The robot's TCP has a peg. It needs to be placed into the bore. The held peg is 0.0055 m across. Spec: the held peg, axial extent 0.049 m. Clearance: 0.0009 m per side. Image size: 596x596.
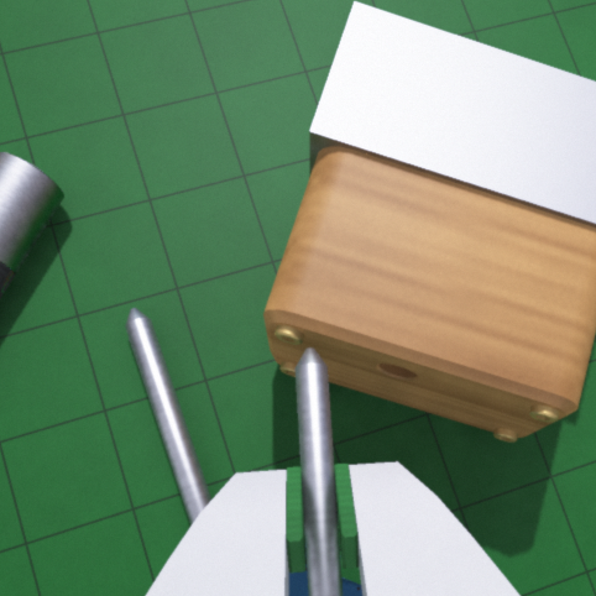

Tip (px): (310, 349)
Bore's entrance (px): (397, 372)
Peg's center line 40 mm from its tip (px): (325, 588)
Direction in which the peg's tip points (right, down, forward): [-0.08, -0.98, 0.18]
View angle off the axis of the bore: 74°
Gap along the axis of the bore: 2.4 mm
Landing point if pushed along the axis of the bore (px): (314, 336)
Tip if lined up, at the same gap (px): (393, 384)
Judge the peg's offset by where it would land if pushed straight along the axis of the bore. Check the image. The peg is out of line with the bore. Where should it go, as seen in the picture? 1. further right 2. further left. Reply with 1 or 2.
1
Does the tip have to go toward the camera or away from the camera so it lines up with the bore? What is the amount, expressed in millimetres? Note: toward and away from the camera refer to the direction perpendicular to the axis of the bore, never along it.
Away, 6.1 mm
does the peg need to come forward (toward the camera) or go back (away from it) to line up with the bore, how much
back, 6.1 mm
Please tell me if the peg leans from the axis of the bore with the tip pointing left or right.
Left
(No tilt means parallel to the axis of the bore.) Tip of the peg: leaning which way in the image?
Left
